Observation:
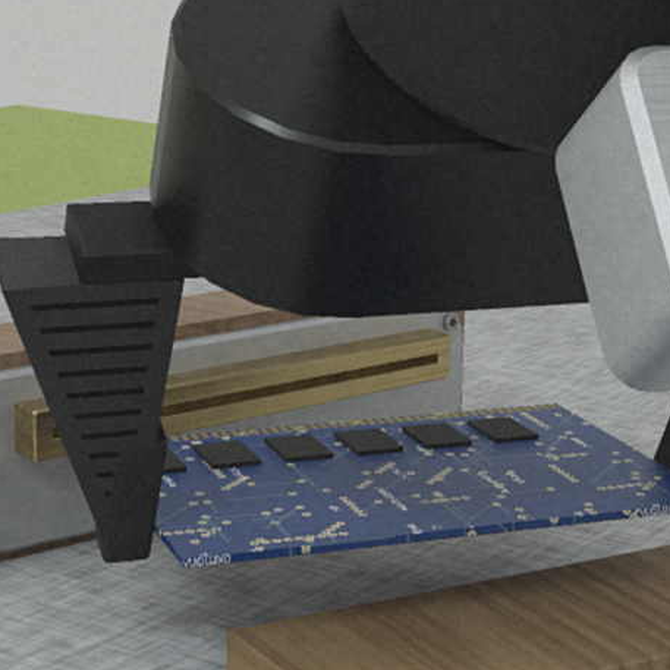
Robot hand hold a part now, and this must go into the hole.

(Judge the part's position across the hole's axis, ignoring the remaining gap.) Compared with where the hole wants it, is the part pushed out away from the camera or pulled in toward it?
Pushed out
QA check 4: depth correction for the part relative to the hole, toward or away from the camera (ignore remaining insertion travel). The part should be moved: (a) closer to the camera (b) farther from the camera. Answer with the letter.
a
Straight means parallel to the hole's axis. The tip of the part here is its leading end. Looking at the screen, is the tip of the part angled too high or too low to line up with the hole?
Too high
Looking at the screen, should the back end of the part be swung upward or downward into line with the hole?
upward
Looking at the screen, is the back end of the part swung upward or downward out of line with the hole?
downward
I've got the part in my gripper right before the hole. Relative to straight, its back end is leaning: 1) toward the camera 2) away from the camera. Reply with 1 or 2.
1
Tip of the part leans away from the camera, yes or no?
Yes
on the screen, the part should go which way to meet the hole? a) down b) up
b
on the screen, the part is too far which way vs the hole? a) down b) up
a
